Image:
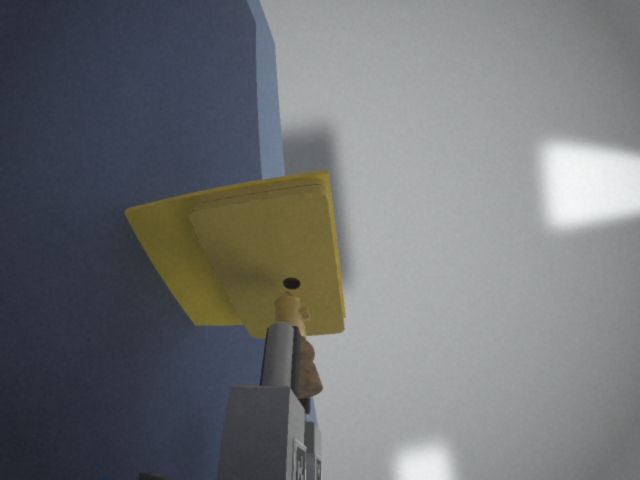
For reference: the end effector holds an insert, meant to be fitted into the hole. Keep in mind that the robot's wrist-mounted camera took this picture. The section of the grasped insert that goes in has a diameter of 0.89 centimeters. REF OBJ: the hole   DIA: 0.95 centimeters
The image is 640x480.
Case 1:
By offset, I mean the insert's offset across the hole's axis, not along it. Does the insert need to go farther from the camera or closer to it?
Closer to the camera, by 1.2 mm.
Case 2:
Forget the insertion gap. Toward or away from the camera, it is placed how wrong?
Too far away from the camera
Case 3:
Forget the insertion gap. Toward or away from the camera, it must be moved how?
Toward the camera
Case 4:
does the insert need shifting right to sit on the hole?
yes
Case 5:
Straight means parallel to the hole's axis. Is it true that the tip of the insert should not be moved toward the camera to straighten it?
No
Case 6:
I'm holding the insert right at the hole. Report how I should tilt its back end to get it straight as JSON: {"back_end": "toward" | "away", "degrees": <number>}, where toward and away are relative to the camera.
{"back_end": "away", "degrees": 2}
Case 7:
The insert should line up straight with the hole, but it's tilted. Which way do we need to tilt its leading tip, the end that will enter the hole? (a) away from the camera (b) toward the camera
b
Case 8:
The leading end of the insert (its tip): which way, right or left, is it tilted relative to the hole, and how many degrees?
Left, 9°
